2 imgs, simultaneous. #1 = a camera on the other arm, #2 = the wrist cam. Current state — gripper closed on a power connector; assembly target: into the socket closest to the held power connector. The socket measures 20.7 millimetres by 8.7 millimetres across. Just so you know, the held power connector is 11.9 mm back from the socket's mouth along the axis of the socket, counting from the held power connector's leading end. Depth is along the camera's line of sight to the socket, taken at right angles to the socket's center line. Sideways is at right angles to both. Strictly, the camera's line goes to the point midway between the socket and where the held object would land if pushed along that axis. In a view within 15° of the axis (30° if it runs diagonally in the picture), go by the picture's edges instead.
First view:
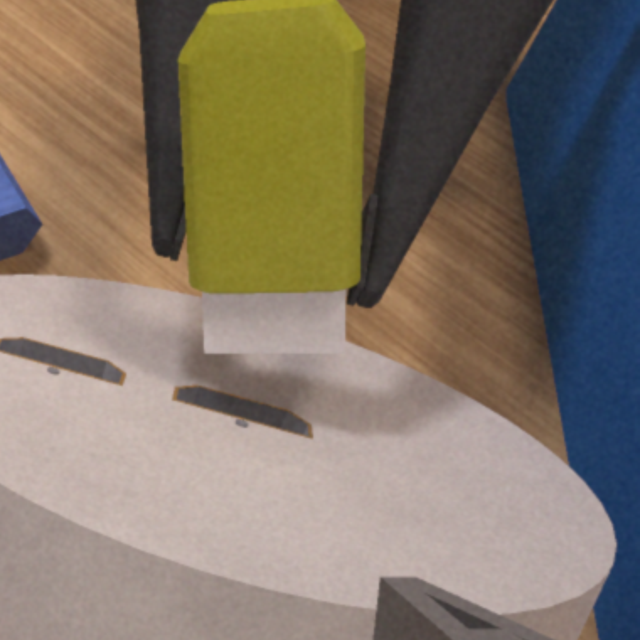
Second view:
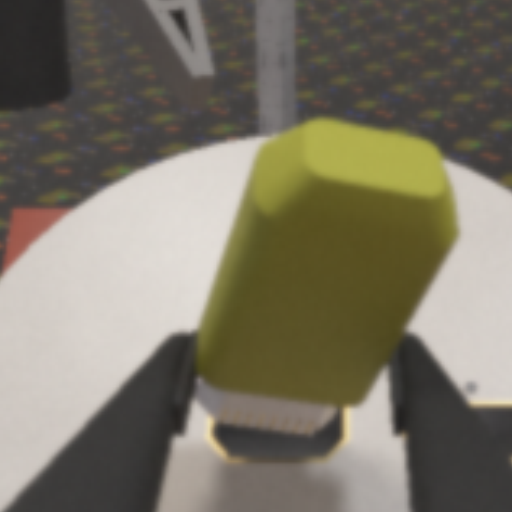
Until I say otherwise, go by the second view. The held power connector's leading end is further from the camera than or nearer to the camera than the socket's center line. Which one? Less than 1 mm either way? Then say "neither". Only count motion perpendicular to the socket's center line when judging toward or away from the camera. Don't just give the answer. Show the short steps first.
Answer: The second view: tip at (263, 403), socket at (278, 431)
The first view: tip at (273, 341), socket at (242, 408)
Let g be the gap along the axis, d the offset away from the second view's camera, and s the offset to the right in the second view
s ≈ -1.6 mm
In the second view it looks 4.1 mm out along the axis: 0.37 g + 0.93 d + 0.01 s = 4.1
In the first view it looks 11.3 mm out along the axis: 0.94 g - 0.33 d - 0.08 s = 11.3
Solving: g = 11.8 mm, d = -0.3 mm
So: neither
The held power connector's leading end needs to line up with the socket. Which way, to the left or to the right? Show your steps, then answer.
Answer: Tip at (263, 403), socket at (278, 431)
Gap along the axis ≈ 11.9 mm
Pushed straight in, it lands at (268, 434)
Its miss has a component of 10.4 px to the left
Scale that way ≈ 6.55 px/mm
Offset = 10.4 / 6.55 = 1.6 mm
So: right
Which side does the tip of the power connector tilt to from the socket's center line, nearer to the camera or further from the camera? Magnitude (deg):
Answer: 7 degrees nearer
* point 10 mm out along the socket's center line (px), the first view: (260, 350)
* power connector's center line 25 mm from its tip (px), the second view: (310, 300)
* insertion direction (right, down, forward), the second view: [0.00, 0.51, 0.86]
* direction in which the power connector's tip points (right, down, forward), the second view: [-0.29, 0.63, 0.72]
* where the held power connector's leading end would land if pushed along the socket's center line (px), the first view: (251, 409)
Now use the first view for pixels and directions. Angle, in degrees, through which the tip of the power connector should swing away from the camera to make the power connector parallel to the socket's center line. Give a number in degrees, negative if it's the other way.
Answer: -12
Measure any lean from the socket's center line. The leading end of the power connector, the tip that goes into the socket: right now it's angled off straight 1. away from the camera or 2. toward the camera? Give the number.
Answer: 1
